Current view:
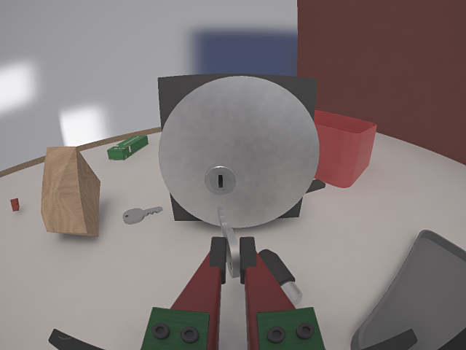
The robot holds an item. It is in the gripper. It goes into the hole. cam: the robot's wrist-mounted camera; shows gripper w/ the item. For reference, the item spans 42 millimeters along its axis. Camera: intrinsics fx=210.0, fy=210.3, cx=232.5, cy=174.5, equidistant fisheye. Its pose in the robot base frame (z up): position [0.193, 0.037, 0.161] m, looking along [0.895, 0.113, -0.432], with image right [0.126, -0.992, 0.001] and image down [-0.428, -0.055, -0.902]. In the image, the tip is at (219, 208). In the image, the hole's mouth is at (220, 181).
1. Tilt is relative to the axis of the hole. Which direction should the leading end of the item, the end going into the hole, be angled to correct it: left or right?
right
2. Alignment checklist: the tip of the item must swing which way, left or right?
right
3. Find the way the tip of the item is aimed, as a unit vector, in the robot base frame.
[0.93, 0.34, 0.14]
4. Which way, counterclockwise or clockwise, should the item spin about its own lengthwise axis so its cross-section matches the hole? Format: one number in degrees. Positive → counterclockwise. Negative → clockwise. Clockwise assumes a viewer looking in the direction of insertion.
0
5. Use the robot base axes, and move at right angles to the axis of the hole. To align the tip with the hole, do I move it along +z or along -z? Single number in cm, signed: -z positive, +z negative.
-0.15
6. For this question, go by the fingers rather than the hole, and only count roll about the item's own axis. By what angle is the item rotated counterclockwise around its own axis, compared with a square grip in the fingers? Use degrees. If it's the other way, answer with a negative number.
-1
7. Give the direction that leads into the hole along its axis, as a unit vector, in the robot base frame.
[0.99, 0.17, 0.00]
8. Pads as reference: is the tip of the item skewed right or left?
left
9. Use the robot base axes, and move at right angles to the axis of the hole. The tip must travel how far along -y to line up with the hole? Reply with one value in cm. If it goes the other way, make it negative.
+0.05
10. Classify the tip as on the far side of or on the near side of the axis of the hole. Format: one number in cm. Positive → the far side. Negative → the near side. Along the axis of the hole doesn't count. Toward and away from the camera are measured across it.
+0.15
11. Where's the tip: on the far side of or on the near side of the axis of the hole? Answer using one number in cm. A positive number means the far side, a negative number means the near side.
+0.15
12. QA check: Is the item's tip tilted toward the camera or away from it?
The tip is tilted 8° toward the camera.
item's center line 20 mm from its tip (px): (226, 235)
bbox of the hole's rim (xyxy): [218, 175, 222, 187]
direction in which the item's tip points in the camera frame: [-0.22, -0.54, 0.81]
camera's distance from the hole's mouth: 14.1 cm
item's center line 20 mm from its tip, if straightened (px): (219, 231)
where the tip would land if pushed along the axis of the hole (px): (219, 183)
